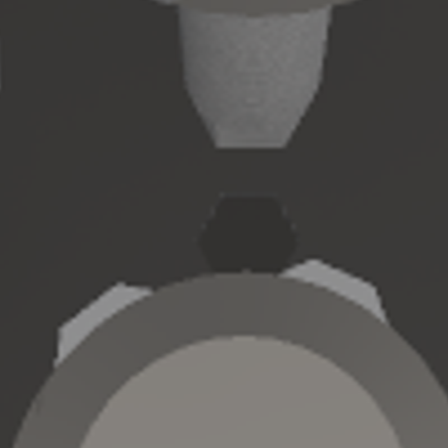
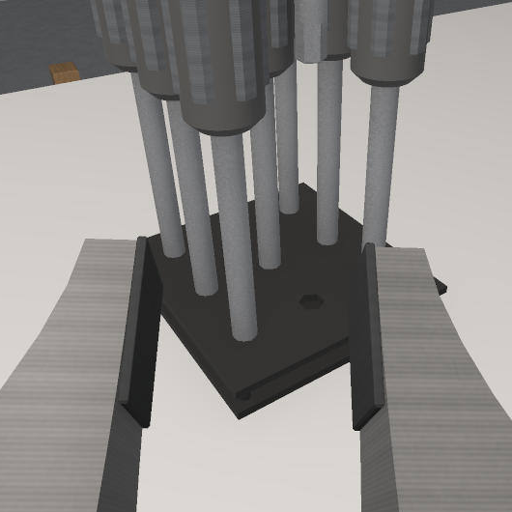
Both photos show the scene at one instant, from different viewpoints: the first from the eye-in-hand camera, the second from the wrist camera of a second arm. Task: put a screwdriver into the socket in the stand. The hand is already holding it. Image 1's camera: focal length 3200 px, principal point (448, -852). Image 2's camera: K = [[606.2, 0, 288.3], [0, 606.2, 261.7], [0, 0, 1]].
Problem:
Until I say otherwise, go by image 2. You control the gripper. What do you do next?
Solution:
It's lined up and straight, so push it straight in.
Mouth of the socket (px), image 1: (248, 239)
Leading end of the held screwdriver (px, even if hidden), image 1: (251, 88)
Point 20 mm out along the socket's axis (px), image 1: (248, 212)
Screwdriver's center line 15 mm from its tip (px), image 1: (252, 48)
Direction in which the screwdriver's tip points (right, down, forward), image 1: [-0.06, 0.42, 0.90]
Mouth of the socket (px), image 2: (311, 301)
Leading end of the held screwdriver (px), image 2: (311, 59)
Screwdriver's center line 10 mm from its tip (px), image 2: (311, 20)
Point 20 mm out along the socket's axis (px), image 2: (311, 256)
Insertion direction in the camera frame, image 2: [0.02, 0.80, 0.61]
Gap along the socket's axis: 85.2 mm
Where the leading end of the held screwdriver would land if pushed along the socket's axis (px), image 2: (311, 301)
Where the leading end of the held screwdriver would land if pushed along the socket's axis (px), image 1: (248, 239)
